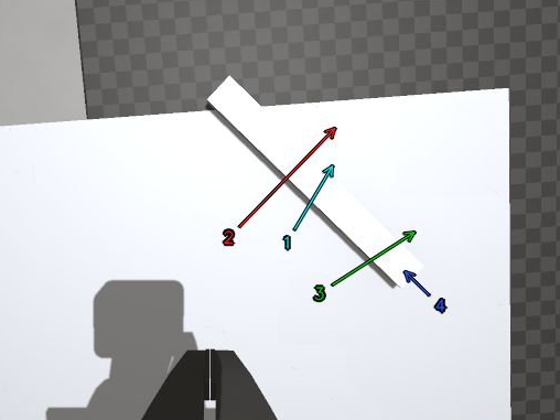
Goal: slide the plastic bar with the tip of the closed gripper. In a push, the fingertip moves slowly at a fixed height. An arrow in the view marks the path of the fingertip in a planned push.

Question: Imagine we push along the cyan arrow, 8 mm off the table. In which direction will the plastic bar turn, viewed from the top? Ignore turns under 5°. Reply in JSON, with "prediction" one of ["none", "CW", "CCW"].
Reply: {"prediction": "CCW"}
